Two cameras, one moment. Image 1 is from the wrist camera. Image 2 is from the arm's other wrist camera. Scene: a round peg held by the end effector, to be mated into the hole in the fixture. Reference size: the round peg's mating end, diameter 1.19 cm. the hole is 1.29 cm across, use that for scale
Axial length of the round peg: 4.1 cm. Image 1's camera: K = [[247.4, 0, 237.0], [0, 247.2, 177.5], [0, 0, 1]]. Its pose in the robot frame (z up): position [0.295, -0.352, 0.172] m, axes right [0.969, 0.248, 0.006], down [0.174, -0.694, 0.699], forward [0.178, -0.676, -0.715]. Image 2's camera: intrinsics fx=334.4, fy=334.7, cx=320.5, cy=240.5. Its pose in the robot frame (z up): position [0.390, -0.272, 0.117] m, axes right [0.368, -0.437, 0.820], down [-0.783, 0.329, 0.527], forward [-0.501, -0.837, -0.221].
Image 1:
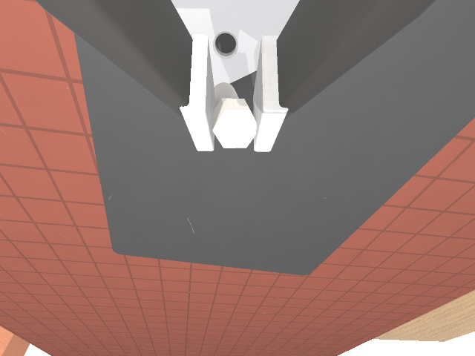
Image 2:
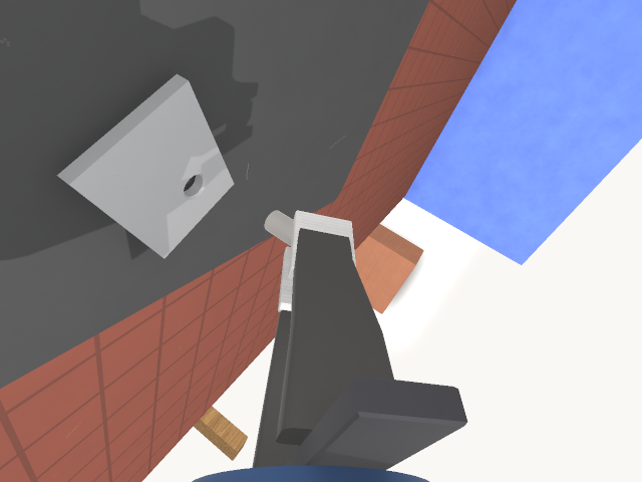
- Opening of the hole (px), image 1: (225, 45)
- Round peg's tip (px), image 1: (223, 94)
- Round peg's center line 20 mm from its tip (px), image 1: (229, 109)
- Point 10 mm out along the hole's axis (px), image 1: (225, 51)
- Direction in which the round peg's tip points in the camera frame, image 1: [-0.16, -0.59, 0.79]
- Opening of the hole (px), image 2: (195, 186)
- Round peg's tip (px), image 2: (272, 220)
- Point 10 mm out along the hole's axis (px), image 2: (209, 196)
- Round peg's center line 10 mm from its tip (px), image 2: (287, 229)
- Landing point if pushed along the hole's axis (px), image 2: (209, 179)
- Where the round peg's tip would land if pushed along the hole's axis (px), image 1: (226, 62)

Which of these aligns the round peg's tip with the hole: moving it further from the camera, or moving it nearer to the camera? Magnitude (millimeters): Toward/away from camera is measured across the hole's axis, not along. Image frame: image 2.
Nearer, 6.7 mm

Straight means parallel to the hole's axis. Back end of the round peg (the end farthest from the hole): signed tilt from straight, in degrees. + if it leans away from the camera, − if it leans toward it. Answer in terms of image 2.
-11°

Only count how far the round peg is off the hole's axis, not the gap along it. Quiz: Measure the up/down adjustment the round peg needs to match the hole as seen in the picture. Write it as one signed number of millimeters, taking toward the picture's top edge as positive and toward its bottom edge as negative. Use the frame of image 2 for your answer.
-7.5 mm

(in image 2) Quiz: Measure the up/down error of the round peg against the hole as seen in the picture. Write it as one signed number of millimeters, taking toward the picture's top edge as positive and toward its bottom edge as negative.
+7.5 mm

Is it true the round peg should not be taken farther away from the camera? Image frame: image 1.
Yes

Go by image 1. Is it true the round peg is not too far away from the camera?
No

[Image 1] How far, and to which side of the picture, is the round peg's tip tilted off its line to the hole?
8° to the left
